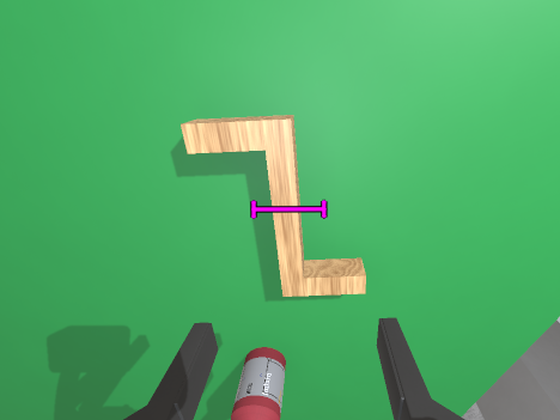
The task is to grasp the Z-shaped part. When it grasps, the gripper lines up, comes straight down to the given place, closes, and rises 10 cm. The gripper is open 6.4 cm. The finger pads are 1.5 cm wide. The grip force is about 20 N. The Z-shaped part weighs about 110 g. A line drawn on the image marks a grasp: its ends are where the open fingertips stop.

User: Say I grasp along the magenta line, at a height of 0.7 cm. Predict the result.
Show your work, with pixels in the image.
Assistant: Open fingertips: (253, 209) and (324, 209)
Way in: clear.
The fingers overlap it by 2.4 cm from their tips.
Width at the pads: 2.0 cm
Once gripped, the pads press on it head-on.
Weight: about 110 g
Center of mass: (287, 213), 0.1 cm horizontally from the middle of where it's gripped
The pads can hold that.
Answer: It's held firmly, and lifts cleanly.
